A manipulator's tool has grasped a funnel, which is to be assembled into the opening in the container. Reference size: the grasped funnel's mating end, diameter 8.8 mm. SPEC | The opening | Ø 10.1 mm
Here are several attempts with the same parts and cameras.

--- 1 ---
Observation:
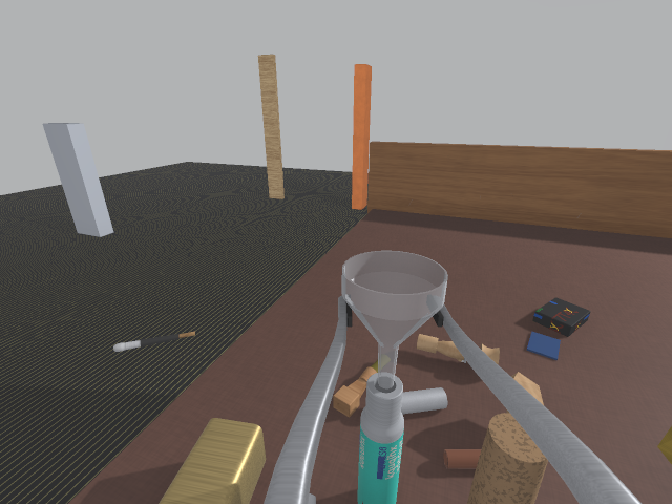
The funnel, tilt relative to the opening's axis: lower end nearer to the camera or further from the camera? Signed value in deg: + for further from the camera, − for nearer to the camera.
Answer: -1

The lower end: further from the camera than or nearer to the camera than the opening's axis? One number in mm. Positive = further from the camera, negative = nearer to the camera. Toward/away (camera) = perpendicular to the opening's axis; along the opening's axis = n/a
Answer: -0.1

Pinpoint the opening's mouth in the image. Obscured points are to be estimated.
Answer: (384, 384)

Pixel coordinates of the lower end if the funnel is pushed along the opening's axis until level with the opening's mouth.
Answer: (385, 384)

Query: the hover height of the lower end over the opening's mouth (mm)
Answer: 1.0

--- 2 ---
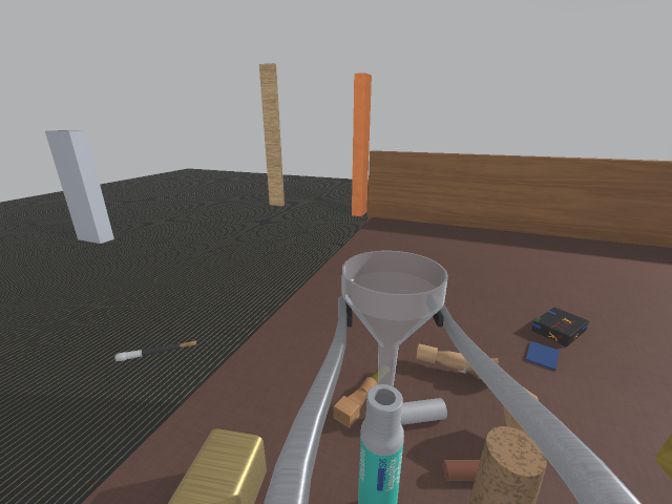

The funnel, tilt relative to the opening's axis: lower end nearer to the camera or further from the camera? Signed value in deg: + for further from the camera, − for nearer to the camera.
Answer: 0

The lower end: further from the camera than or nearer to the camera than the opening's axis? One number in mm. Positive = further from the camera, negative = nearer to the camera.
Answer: 0.0

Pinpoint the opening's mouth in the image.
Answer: (384, 396)

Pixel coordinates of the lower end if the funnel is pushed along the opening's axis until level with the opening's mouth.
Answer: (384, 396)

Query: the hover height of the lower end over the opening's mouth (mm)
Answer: 8.1

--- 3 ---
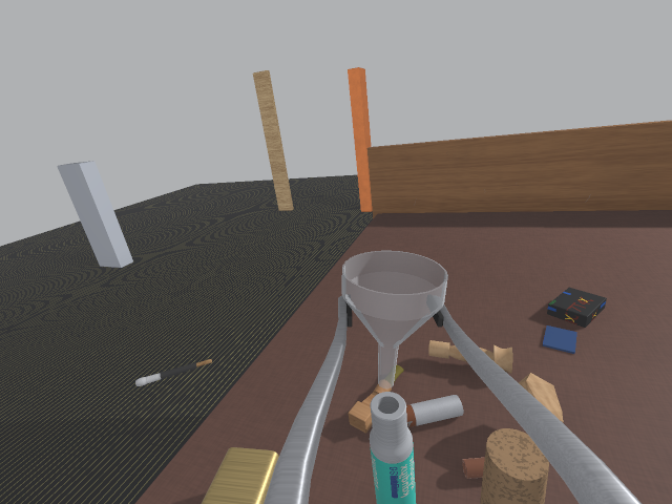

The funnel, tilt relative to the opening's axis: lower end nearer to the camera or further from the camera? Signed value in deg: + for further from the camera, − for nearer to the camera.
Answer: -1

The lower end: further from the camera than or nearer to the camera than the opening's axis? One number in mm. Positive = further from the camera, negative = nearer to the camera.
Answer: 2.0

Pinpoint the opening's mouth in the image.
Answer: (387, 404)

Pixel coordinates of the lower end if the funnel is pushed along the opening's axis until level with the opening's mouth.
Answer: (387, 401)

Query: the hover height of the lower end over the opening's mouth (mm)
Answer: 11.1

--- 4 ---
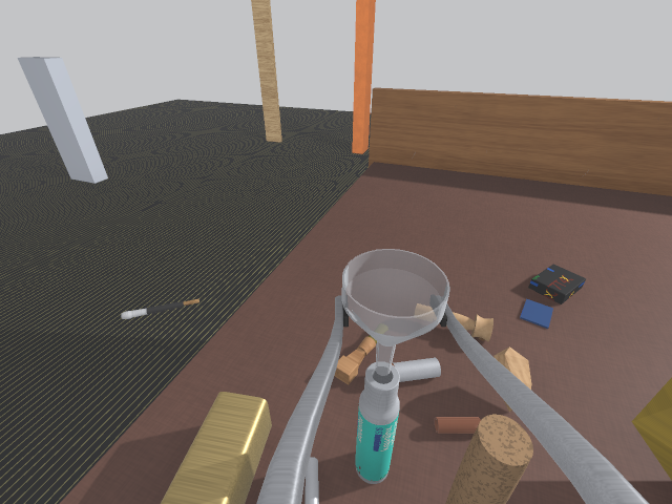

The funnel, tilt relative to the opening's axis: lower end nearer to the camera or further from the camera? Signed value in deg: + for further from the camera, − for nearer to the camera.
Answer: 3

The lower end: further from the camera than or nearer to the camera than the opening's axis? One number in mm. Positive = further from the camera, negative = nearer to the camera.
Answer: 1.3

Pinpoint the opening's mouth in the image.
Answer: (382, 374)

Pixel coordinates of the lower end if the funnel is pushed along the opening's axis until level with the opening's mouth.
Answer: (382, 372)

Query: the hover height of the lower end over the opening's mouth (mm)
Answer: 2.3

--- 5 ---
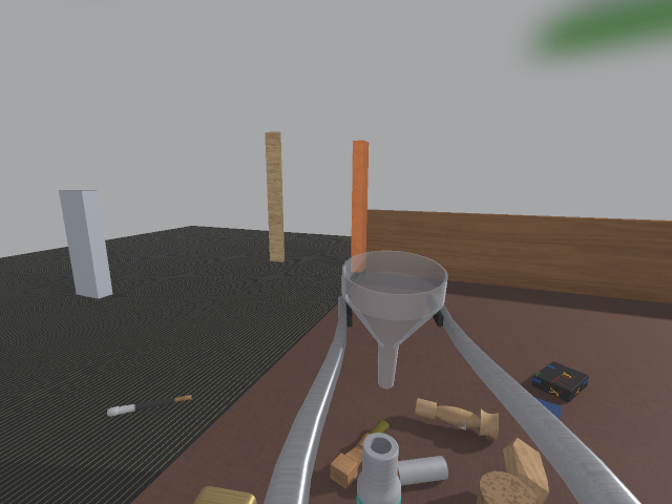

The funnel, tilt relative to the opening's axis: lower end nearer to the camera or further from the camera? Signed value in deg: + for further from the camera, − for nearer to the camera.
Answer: 10

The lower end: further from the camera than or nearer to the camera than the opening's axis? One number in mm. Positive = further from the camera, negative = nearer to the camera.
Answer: 3.6

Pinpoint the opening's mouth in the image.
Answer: (380, 445)

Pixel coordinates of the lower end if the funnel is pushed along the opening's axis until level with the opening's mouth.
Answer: (383, 439)

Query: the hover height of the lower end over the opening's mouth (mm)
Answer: 30.1

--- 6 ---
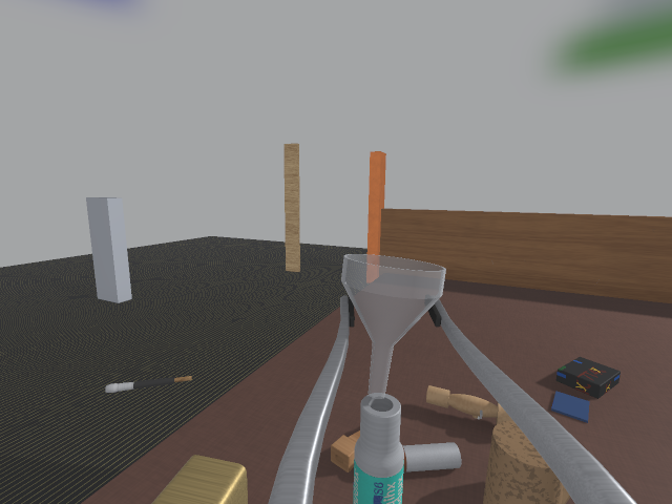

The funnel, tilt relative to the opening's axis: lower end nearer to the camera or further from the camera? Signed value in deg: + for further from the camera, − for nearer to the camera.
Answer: -5

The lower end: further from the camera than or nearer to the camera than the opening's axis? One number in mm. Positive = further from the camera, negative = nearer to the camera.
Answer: 2.7

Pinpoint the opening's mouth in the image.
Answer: (380, 403)

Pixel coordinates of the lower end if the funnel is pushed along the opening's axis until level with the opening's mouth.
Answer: (376, 399)

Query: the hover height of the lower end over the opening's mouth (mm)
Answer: 2.2

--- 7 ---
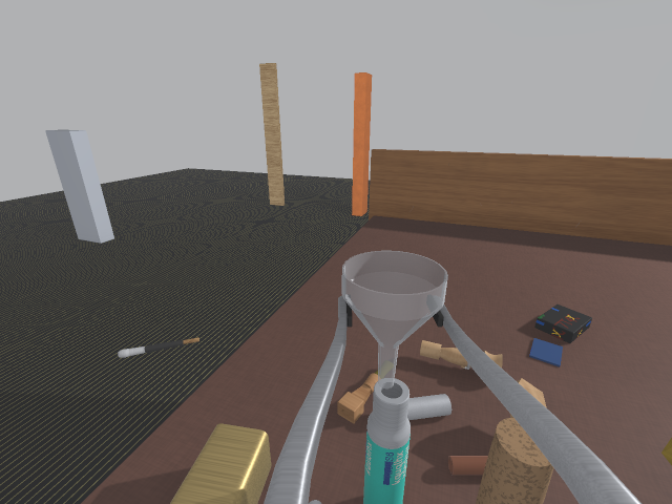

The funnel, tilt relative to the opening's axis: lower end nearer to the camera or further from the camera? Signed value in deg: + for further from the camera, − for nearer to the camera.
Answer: 0

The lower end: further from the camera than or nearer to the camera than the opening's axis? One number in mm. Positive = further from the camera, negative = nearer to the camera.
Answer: -1.4

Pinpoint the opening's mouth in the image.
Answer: (391, 389)

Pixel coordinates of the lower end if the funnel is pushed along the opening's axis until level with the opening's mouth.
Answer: (385, 391)

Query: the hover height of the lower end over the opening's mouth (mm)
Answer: 4.8

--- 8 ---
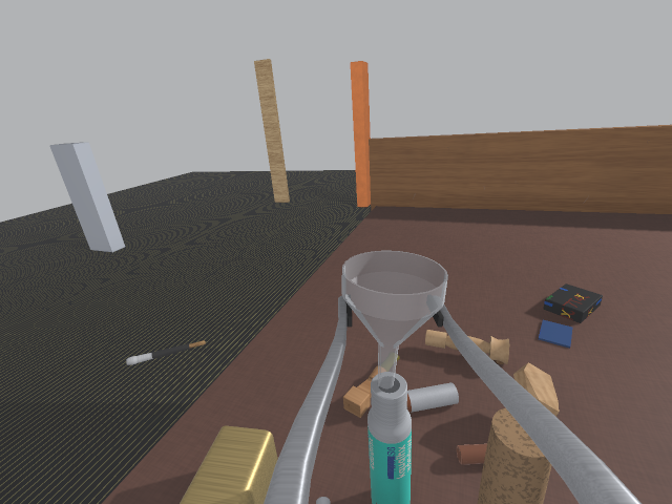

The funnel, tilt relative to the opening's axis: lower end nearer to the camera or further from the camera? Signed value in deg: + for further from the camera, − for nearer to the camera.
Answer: -2

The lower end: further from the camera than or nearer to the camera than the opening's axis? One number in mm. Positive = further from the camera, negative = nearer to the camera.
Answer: 0.3

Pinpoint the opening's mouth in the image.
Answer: (388, 384)

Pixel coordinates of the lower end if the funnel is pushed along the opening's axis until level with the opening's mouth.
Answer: (385, 383)

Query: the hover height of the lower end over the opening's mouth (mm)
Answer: 0.4
